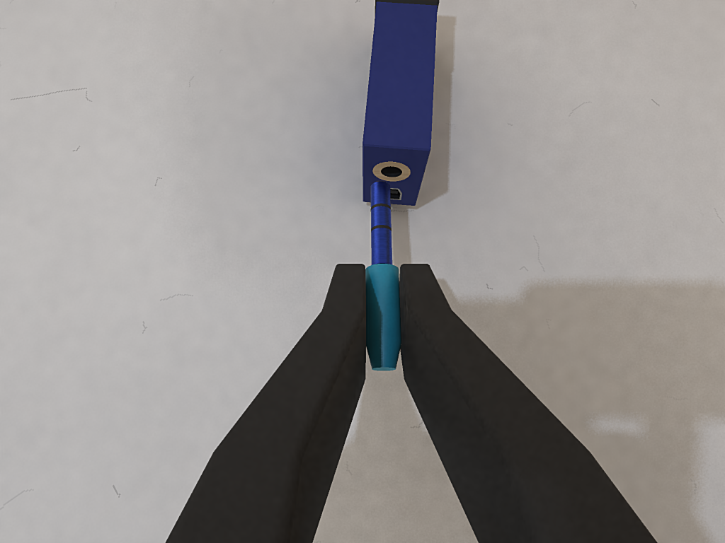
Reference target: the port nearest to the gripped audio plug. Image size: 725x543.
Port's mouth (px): (391, 171)
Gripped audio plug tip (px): (380, 184)
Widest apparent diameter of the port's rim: 21 px
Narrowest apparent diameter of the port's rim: 11 px
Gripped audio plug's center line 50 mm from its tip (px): (383, 336)
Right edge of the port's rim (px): (402, 172)
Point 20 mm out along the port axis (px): (387, 228)
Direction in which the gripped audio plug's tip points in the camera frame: [0.00, -0.93, 0.37]
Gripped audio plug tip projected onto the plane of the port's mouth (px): (381, 172)
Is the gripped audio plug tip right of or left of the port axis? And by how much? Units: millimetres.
Left, 3.3 mm
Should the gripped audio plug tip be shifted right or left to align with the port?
Right
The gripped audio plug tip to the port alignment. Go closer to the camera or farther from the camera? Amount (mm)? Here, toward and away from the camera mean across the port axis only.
Closer, 0.9 mm
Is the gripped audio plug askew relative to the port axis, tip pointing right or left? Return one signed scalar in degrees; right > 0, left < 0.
-5
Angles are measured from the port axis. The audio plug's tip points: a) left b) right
a
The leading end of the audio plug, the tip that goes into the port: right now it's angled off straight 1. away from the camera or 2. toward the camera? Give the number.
1
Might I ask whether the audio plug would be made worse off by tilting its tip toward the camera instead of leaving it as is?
No
